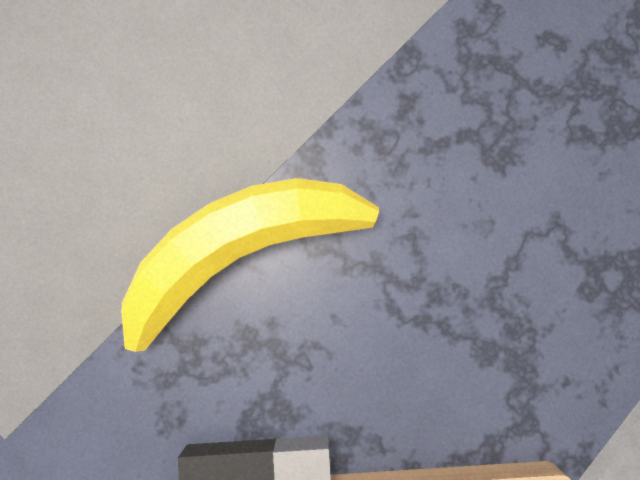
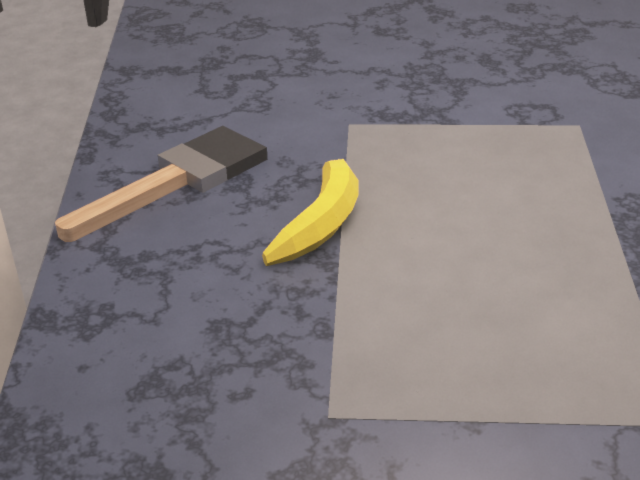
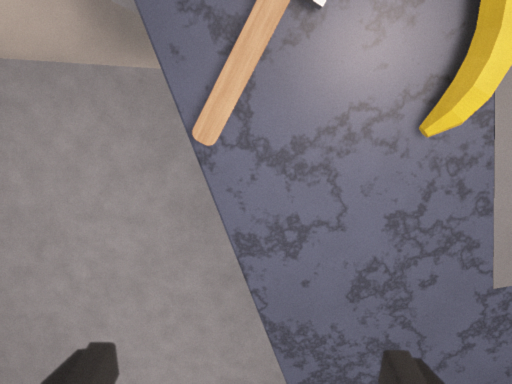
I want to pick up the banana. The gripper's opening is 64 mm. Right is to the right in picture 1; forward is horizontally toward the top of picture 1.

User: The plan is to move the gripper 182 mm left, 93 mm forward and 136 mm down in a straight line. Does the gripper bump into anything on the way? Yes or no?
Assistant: No
